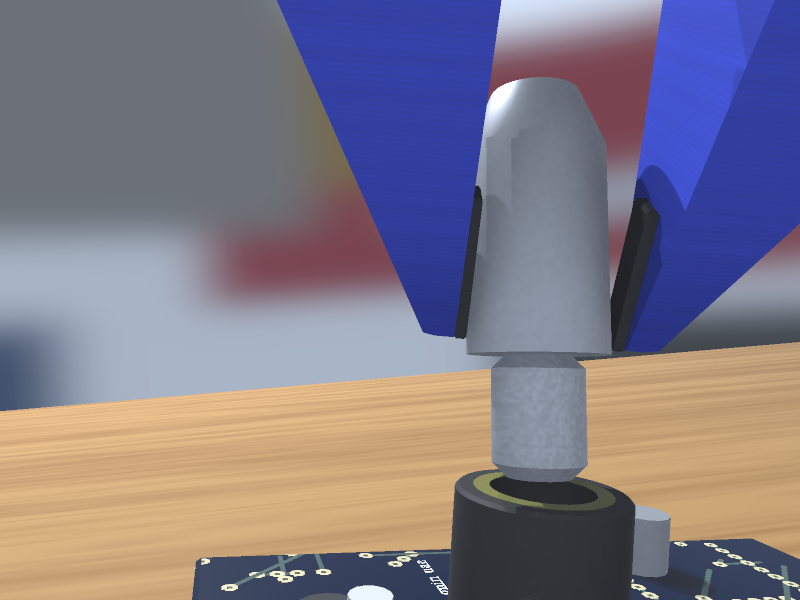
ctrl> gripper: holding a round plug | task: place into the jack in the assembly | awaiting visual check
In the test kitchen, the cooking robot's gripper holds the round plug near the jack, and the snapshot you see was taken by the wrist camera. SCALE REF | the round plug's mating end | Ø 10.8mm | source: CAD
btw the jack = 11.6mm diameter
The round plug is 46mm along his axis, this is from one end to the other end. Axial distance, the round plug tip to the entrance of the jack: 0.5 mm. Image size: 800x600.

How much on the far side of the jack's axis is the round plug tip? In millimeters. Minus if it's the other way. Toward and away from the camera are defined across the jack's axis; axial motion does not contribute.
3
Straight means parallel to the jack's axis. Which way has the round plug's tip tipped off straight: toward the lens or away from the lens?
Toward the lens, by 4°.
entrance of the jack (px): [542, 489]
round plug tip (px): [538, 476]
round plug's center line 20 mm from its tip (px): [536, 304]
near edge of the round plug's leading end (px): [538, 481]
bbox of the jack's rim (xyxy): [489, 476, 597, 505]
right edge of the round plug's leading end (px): [573, 478]
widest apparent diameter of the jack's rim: 109 px
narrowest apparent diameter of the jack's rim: 26 px
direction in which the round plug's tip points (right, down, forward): [-0.01, 0.99, -0.12]
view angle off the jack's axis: 76 degrees
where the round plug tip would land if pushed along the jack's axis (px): [538, 481]
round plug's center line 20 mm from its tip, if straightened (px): [549, 303]
